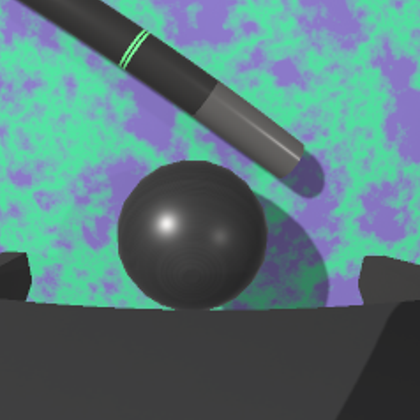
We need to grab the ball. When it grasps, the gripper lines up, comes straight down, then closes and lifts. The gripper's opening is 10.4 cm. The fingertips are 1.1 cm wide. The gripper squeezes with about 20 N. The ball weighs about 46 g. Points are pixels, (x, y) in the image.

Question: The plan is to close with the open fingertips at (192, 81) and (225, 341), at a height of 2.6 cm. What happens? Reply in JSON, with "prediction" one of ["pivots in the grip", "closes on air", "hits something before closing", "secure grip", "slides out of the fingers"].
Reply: {"prediction": "secure grip"}
